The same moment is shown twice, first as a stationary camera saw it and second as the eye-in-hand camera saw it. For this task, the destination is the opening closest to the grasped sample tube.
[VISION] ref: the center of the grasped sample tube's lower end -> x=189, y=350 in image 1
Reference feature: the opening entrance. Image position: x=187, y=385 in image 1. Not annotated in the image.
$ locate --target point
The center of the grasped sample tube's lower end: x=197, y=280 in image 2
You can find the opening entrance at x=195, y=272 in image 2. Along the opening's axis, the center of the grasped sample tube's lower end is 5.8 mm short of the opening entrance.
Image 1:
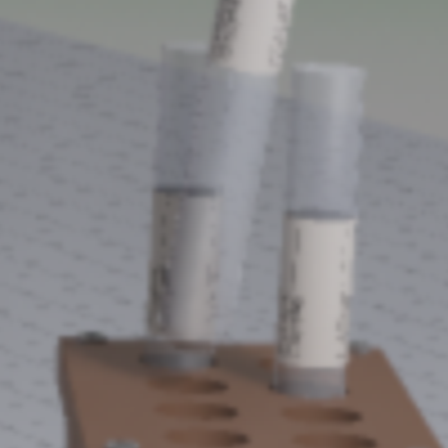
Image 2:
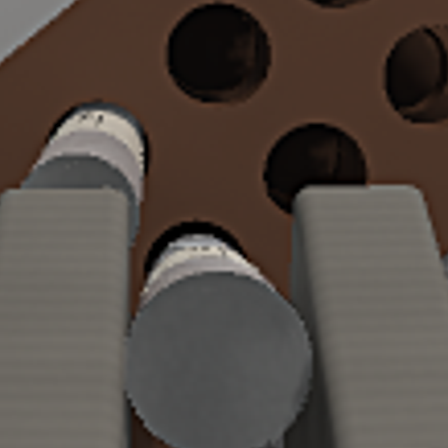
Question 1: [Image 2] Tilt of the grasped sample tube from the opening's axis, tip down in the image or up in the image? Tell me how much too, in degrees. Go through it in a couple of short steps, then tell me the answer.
Tip at x=197, y=280
50 mm back along its center line: x=204, y=309
If it were straight, that would be at x=213, y=382
The difference has a component of 71.9 px up in the image
At about 10.42 px/mm, that's 71.9 / 10.42 = 6.9 mm
Its rear end leans asin(6.9 / 50) = 8° that way, so its tip points down in the image
Answer: down, 8 degrees
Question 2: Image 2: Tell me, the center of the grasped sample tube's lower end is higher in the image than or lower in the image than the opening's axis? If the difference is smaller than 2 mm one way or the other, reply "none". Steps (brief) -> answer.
Tip at x=197, y=280, opening at x=195, y=272
Gap along the axis ≈ 5.8 mm
Pushed straight in, it lands at x=196, y=271
Its miss has a component of 0.3 px up in the image
Scale that way ≈ 7.58 px/mm
Offset = 0.3 / 7.58 = 0.0 mm
Answer: none
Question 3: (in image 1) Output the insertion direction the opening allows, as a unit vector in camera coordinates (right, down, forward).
[-0.07, 0.99, 0.14]
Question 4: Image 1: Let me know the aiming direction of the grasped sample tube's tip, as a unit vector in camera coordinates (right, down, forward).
[-0.20, 0.96, 0.18]
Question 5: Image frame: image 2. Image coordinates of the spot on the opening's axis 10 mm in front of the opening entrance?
x=197, y=287
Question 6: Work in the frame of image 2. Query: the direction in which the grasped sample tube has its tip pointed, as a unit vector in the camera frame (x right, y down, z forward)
[0.02, 0.09, 1.00]
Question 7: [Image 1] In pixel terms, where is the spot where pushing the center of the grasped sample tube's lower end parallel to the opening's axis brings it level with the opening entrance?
x=187, y=385
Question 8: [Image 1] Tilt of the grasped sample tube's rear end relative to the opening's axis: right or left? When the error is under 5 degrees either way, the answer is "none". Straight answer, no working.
right
